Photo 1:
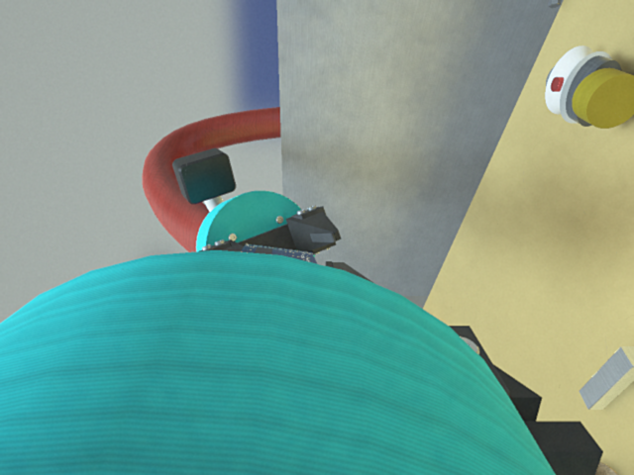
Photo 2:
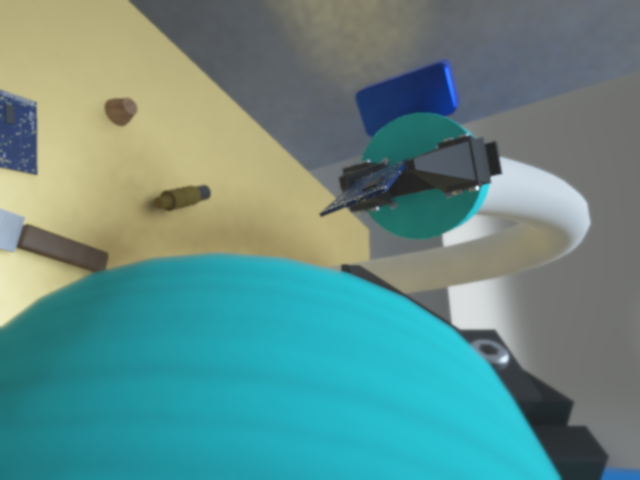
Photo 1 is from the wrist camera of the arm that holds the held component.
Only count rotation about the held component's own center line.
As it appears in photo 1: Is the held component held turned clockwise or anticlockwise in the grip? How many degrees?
clockwise, 8.2 degrees
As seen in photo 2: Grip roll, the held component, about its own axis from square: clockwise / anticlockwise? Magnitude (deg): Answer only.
anticlockwise, 8.2 degrees
